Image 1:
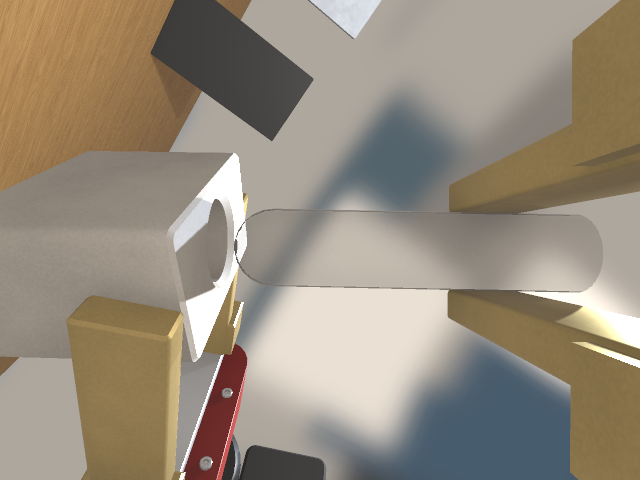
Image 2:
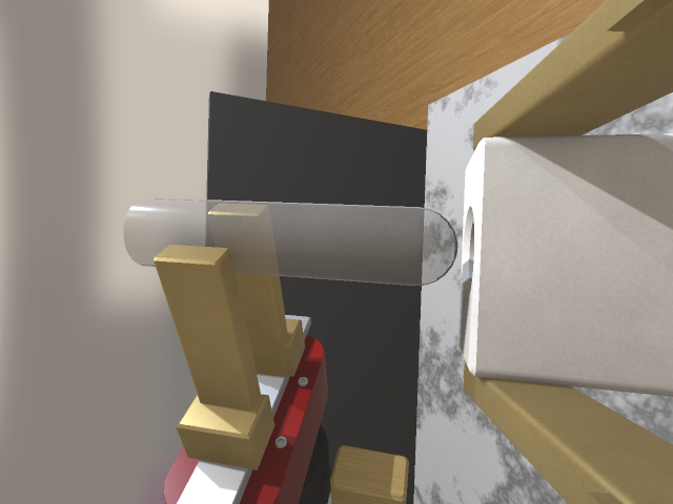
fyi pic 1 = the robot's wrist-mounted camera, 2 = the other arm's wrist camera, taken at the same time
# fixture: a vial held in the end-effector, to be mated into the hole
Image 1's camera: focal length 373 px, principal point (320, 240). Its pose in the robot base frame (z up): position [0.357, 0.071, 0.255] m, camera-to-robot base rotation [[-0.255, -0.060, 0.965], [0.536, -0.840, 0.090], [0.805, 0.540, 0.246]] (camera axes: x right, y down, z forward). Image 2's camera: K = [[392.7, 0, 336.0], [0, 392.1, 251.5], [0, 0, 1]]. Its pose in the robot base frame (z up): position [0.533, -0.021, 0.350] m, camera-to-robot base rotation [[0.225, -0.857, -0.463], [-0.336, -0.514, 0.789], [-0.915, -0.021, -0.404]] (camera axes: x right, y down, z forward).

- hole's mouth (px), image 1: (222, 240)
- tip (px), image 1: (235, 246)
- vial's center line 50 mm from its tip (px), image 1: (385, 249)
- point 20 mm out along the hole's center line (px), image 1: (283, 241)
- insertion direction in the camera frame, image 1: [-1.00, -0.02, 0.03]
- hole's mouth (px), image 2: (467, 254)
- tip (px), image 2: (456, 248)
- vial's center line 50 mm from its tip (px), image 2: (306, 240)
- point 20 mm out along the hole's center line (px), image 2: (405, 251)
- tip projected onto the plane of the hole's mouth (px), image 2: (469, 249)
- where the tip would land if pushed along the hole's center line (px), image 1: (224, 246)
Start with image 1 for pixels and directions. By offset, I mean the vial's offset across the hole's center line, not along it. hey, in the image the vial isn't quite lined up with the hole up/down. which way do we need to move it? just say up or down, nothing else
up
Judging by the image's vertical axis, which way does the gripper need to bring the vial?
Up
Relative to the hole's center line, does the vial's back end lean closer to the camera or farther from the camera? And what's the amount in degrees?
farther, 1 degree
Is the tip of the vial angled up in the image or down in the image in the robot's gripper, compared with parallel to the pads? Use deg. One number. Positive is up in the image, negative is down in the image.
0
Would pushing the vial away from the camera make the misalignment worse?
Yes
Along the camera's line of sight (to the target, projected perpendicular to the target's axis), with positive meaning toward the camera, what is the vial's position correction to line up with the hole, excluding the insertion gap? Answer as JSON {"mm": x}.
{"mm": 2.8}
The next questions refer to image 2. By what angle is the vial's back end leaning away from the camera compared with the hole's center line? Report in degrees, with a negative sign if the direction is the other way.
-1
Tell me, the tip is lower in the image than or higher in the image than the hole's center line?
higher
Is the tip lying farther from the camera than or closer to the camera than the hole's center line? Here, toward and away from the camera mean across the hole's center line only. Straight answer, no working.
closer
